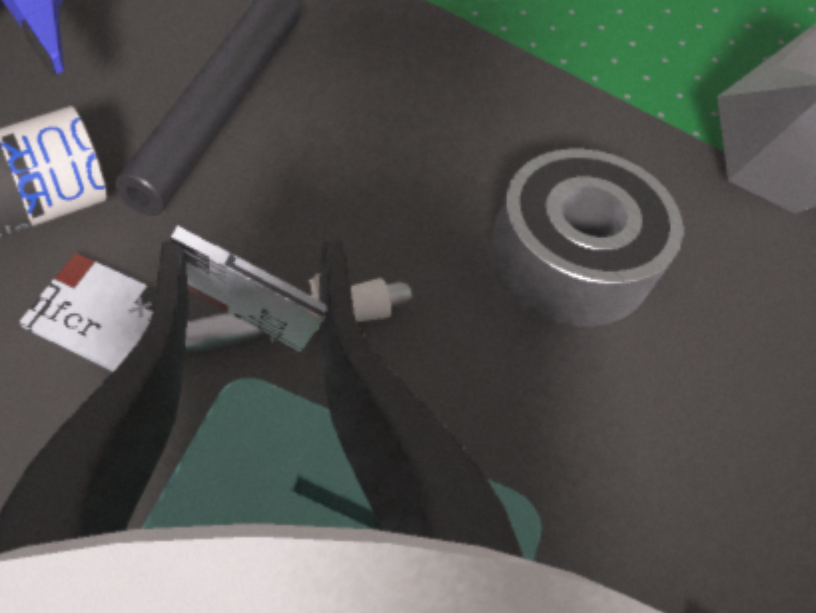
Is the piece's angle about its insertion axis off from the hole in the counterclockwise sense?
No.
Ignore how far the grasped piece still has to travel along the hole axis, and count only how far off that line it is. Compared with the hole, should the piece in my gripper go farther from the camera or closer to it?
It should go closer to the camera.
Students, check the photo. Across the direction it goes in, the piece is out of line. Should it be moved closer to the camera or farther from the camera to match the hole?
Closer
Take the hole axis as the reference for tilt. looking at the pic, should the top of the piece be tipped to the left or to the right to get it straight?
left
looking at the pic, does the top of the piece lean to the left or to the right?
right
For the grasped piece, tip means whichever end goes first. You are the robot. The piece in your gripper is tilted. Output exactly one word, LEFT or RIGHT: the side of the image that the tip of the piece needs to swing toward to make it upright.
RIGHT
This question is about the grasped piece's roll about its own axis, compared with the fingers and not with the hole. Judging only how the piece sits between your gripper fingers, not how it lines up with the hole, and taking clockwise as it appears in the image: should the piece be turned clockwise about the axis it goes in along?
No
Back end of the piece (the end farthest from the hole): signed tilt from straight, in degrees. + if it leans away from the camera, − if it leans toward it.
-21°
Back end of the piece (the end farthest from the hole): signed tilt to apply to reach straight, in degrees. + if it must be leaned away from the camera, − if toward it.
21°
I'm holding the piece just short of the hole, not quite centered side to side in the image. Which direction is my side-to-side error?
Leftward.
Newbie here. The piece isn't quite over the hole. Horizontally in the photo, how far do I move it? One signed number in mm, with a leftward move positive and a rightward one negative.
-24.5 mm
